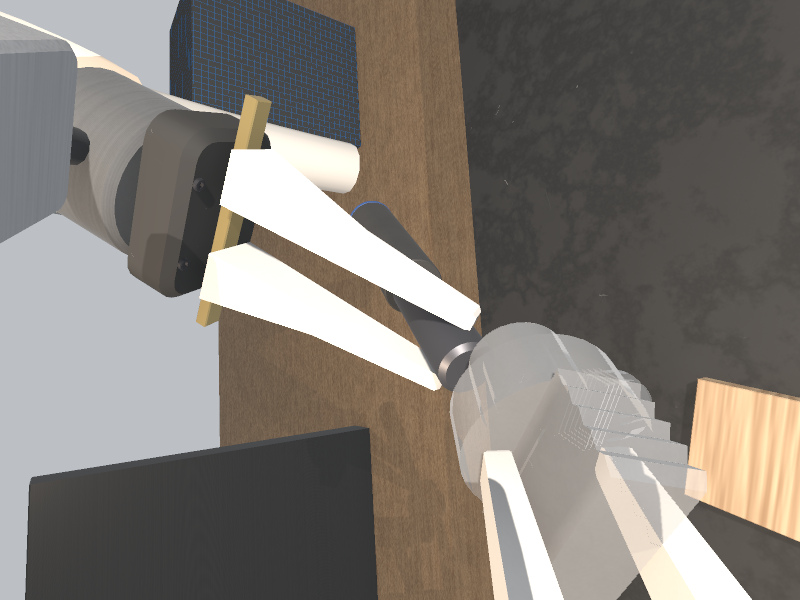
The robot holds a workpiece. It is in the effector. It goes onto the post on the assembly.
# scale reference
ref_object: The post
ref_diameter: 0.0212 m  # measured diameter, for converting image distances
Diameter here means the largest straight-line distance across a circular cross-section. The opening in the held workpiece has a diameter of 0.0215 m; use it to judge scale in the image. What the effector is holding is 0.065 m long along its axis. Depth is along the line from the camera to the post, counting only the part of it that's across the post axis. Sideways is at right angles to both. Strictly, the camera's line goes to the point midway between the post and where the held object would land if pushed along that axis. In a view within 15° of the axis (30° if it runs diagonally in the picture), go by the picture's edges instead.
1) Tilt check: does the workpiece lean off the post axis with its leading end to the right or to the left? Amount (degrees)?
Right, 11°
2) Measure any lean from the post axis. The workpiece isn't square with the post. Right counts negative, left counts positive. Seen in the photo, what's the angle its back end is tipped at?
11°
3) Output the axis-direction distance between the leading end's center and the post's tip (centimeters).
1.1 cm
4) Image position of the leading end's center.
(516, 362)
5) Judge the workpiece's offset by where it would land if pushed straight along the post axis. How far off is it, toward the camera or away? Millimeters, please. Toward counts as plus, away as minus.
+1 mm
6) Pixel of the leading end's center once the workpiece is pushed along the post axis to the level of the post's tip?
(501, 344)
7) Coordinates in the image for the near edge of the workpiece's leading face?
(494, 329)
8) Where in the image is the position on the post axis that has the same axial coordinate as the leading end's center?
(482, 390)
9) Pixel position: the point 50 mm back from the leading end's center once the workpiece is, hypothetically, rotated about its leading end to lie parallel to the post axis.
(620, 487)
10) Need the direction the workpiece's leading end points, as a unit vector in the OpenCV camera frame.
[-0.04, -0.49, 0.87]
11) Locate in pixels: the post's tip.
(469, 371)
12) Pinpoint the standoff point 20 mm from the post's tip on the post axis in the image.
(494, 409)
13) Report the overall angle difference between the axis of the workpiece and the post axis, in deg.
13°
